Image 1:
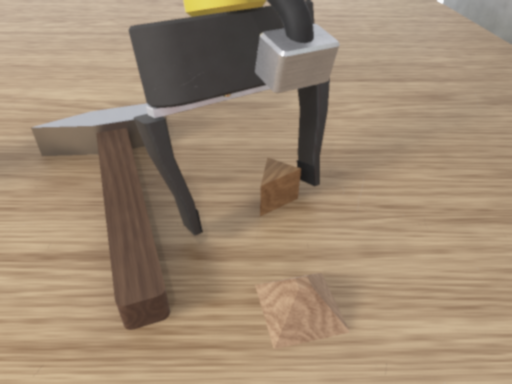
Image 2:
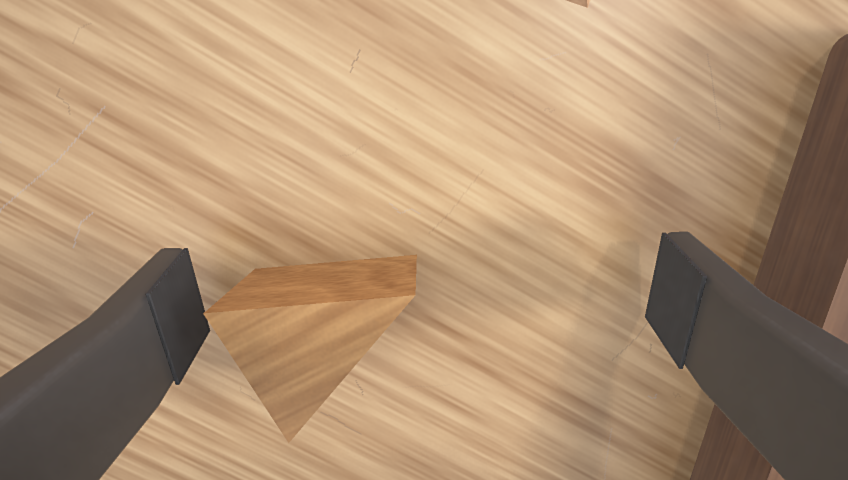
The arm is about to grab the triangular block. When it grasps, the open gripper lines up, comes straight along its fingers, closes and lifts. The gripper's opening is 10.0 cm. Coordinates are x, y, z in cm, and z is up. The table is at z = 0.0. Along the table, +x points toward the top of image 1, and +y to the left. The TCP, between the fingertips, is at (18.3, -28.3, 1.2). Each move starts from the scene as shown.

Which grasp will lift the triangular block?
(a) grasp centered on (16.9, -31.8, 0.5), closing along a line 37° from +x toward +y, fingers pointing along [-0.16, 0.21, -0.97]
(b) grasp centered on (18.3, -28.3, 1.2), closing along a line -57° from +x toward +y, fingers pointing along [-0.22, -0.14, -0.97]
(b)

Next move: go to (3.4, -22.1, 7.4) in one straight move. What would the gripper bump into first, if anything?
The triangular block

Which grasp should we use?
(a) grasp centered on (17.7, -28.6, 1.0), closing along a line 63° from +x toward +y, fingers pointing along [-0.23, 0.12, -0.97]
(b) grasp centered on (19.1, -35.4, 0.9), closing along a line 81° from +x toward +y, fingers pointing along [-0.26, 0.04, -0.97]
(a)

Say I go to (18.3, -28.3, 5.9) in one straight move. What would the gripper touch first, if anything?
Nothing

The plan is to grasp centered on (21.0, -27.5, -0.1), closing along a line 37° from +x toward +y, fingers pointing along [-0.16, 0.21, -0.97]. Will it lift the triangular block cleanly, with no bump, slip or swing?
No

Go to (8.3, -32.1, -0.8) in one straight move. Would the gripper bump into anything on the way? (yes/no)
yes

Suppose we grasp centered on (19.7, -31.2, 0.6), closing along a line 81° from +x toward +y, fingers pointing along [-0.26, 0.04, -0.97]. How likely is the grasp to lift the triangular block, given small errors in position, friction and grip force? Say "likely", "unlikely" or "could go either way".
likely

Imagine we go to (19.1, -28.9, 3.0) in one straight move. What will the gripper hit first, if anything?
Nothing

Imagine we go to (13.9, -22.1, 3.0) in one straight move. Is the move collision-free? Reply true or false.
false
